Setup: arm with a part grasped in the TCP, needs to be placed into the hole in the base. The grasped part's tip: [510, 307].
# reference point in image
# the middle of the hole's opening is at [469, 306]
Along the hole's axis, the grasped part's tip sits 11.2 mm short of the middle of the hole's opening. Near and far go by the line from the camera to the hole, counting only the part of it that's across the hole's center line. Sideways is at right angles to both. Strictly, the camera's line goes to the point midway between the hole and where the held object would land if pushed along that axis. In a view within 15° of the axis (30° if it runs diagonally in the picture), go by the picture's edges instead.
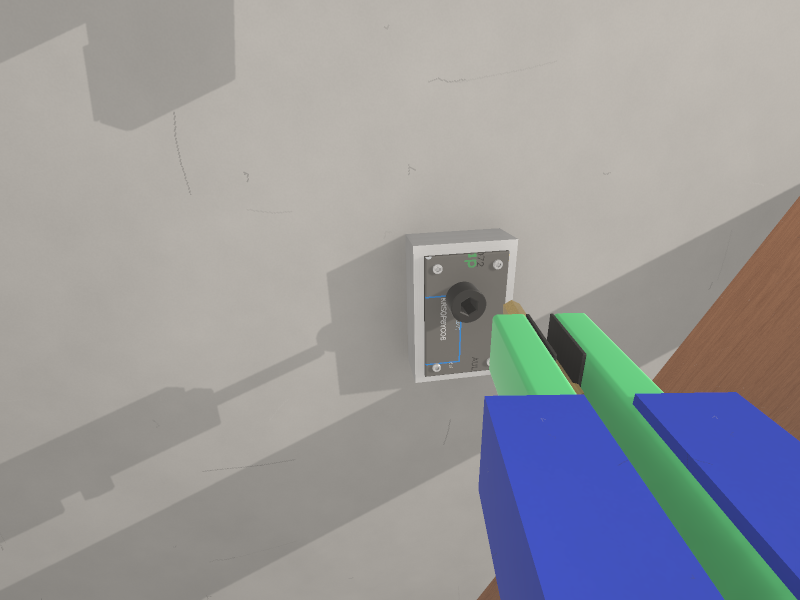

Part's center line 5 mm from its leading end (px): [514, 313]
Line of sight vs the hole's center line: 30.2°
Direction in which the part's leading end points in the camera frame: [0.01, -0.39, 0.92]
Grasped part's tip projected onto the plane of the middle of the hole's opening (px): [500, 297]
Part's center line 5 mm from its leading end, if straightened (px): [516, 313]
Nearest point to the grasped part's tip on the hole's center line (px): [477, 318]
